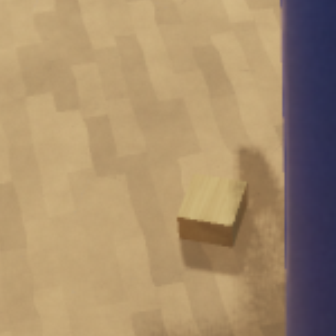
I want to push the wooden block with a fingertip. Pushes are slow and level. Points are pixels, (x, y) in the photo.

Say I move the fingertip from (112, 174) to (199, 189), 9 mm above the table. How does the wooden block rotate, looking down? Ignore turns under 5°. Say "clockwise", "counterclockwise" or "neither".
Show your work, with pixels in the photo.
In the photo, it goes mostly right.
The center of mass is at (213, 210).
The push's line passes above the center of mass.
Pushing right, above the center of mass, turns it clockwise.
Answer: clockwise
